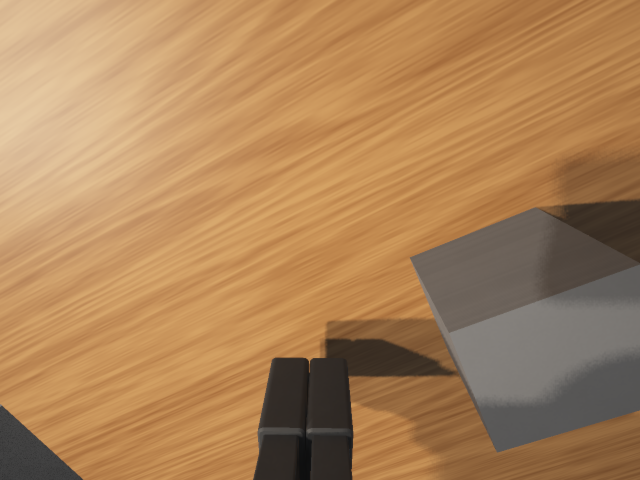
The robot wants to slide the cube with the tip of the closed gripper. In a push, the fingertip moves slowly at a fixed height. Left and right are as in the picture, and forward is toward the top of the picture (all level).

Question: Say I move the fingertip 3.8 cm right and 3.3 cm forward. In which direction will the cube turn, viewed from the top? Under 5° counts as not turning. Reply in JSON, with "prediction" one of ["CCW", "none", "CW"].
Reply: {"prediction": "CW"}
